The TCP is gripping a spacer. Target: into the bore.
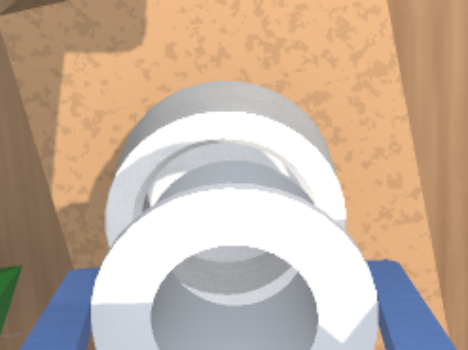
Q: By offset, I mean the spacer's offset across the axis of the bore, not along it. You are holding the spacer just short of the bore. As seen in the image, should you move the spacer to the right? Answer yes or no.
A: No
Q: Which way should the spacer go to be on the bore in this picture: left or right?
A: left
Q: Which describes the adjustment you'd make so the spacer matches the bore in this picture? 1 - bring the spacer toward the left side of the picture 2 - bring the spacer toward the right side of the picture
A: 1
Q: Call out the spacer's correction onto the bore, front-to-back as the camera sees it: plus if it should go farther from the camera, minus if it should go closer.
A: +4 mm
